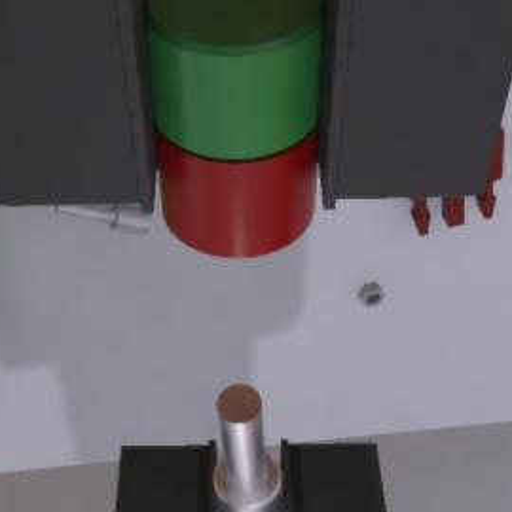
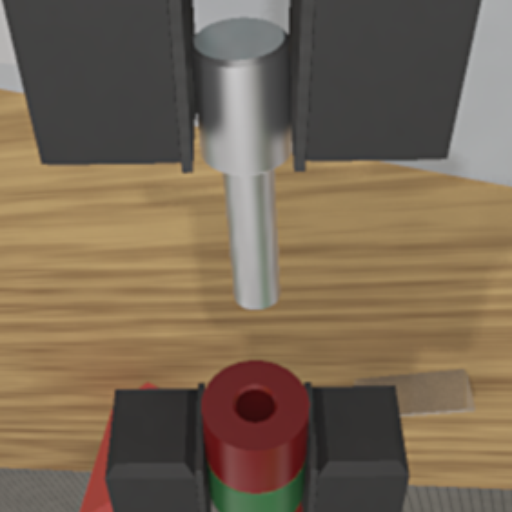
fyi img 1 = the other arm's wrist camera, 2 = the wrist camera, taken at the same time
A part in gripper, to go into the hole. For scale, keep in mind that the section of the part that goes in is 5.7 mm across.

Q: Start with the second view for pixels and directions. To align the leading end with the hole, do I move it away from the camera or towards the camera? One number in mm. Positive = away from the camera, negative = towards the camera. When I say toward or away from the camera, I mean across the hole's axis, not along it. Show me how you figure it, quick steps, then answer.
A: The second view: leading end at (256, 293), hole at (255, 403)
The first view: leading end at (239, 403), hole at (238, 202)
Let g be the gap along the axis, d the offset away from the second view's camera, and s the offset to the right in the second view
s ≈ 0.4 mm
In the second view it looks 13.1 mm out along the axis: 0.56 g + 0.83 d = 13.1
In the first view it looks 25.0 mm out along the axis: 0.73 g - 0.68 d + 0.01 s = 25.0
Solving: g = 30.1 mm, d = -4.5 mm
Final answer: 4.5
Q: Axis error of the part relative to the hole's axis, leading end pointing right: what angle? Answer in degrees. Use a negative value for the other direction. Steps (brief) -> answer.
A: Leading end at (256, 293)
30 mm back along its center line: (241, 76)
If it were straight, that would be at (254, 91)
The difference has a component of 13.1 px left
At about 10.14 px/mm, that's 13.1 / 10.14 = 1.3 mm
Its back end leans asin(1.3 / 30) = 2° that way, so its leading end points right
Final answer: 2
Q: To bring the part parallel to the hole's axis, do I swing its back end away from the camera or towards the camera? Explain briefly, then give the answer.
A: Leading end at (256, 293)
30 mm back along its center line: (241, 76)
If it were straight, that would be at (254, 91)
The difference has a component of 16.2 px away from the camera
At about 5.93 px/mm, that's 16.2 / 5.93 = 2.7 mm
Its back end leans asin(2.7 / 30) = 5° that way, so its leading end points towards the camera
Final answer: Towards
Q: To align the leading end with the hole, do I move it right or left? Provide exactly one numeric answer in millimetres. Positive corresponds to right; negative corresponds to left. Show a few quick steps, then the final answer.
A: Leading end at (256, 293), hole at (255, 403)
Gap along the axis ≈ 30.1 mm
Pushed straight in, it lands at (258, 429)
Its miss has a component of 2.9 px right
Scale that way ≈ 6.82 px/mm
Offset = 2.9 / 6.82 = 0.4 mm
Final answer: -0.4
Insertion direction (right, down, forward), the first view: [-0.02, -0.68, -0.73]
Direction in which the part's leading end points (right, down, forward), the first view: [-0.06, -0.61, -0.79]
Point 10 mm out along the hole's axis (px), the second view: (254, 363)
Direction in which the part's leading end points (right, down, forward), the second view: [0.07, 0.77, 0.63]
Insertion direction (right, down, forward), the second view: [0.03, 0.71, 0.70]
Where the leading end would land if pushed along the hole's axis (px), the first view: (235, 233)
